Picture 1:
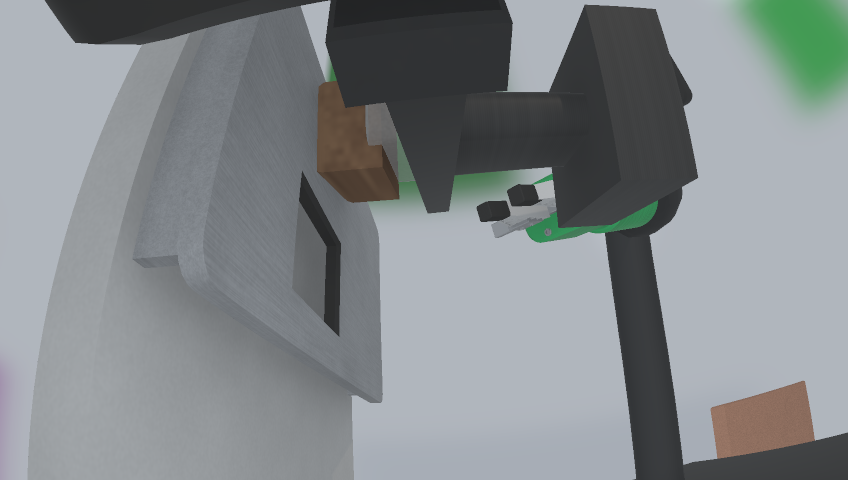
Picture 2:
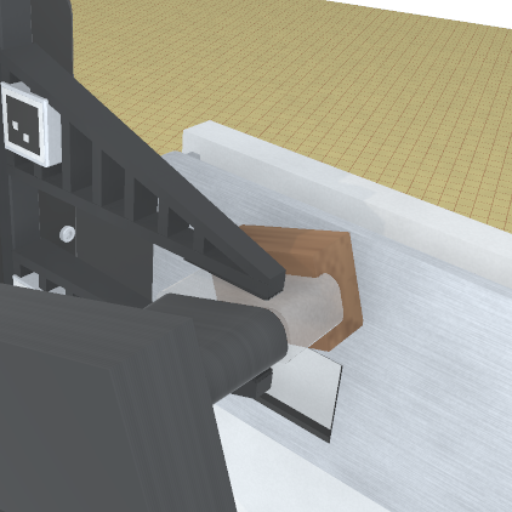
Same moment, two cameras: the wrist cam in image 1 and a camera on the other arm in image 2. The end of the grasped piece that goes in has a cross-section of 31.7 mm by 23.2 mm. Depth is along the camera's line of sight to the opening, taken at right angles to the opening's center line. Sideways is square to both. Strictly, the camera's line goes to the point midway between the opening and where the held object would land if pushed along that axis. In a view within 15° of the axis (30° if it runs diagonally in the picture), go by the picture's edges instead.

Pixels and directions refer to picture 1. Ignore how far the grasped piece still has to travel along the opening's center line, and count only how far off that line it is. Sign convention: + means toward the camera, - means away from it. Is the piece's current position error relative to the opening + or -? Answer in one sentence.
The error is -.

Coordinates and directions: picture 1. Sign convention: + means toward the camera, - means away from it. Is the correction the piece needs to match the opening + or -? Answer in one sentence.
The correction is +.

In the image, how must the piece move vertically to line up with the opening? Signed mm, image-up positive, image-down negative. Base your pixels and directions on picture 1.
-27.2 mm

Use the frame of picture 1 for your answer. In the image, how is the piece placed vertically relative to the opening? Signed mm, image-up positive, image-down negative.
+27.2 mm

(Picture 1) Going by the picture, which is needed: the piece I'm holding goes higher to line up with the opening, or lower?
lower
